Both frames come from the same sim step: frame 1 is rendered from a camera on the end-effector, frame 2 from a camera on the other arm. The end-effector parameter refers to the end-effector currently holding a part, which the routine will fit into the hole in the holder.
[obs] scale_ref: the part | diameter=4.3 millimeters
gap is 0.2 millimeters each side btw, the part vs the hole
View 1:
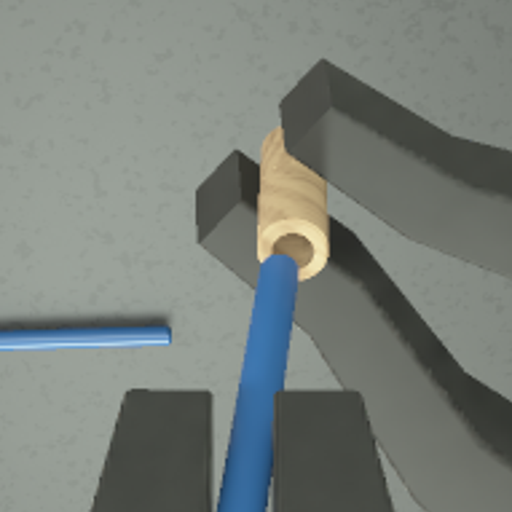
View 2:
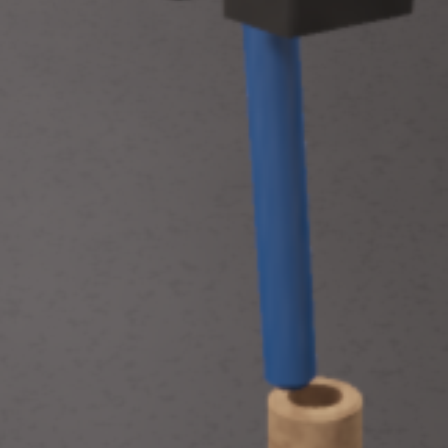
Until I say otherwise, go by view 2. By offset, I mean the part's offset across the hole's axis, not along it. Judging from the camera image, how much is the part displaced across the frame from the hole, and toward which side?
2.0 mm toward the left
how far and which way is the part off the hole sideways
2.0 mm left
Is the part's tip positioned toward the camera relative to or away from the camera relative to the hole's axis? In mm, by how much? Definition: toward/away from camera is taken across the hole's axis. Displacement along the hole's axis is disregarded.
away, 0.1 mm
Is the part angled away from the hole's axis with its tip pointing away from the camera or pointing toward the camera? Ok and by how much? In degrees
toward, 3 degrees
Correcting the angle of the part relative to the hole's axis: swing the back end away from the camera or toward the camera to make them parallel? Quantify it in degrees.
toward, 3 degrees
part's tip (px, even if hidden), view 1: (280, 267)
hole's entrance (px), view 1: (292, 251)
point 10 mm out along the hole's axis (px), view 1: (292, 300)
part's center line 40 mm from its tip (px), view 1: (243, 501)
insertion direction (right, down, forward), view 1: [0.04, -0.46, 0.89]
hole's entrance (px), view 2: (315, 395)
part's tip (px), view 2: (291, 384)
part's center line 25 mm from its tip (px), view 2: (274, 86)
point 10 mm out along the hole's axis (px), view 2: (315, 283)
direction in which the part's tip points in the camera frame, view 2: [0.05, 0.94, 0.34]
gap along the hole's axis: 1.0 mm
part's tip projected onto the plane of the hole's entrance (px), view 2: (291, 395)
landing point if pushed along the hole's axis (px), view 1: (280, 263)
